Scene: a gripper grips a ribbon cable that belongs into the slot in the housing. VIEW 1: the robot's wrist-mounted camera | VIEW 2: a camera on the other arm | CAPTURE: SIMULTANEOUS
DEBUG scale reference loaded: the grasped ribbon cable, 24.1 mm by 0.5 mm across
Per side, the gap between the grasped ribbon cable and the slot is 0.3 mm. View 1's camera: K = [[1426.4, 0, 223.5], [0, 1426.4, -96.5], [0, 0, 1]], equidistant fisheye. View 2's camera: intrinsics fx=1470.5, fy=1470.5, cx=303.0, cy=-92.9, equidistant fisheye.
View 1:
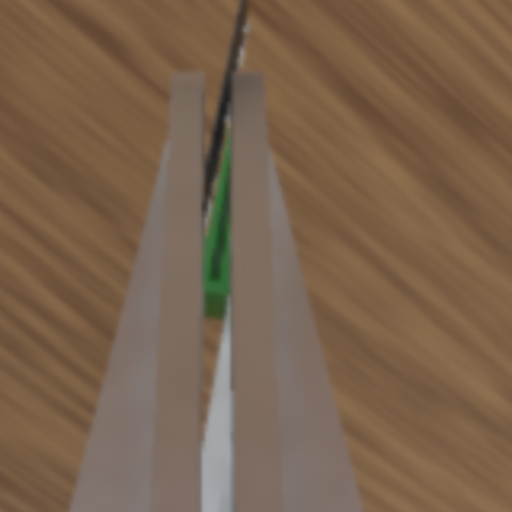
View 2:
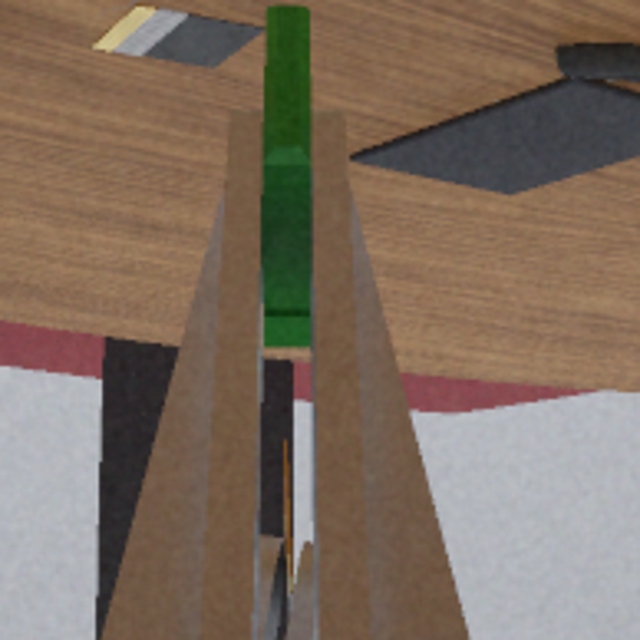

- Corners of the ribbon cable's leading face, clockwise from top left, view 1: (241, 51), (245, 52), (207, 232), (202, 231)
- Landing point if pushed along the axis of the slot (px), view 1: (222, 219)
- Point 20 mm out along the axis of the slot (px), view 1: (228, 167)
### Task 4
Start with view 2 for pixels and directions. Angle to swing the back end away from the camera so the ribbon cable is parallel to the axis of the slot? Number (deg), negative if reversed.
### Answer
0
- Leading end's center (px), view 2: (287, 506)
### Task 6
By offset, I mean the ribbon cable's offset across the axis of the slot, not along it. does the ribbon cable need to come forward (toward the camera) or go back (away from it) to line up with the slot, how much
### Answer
back, 3 mm
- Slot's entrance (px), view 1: (227, 200)
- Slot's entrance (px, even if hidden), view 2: (286, 260)
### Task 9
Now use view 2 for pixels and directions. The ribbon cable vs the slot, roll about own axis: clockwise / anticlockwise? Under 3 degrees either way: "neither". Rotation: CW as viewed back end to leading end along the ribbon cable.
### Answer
neither
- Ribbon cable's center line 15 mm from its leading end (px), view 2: (287, 567)
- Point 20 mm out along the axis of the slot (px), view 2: (286, 373)
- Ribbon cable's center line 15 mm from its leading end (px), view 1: (225, 103)
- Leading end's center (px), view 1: (224, 140)
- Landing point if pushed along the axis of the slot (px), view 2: (288, 278)
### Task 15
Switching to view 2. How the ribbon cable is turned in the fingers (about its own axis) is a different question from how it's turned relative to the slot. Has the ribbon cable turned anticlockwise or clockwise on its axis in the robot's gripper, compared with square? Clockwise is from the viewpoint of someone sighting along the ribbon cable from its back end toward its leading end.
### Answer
Clockwise
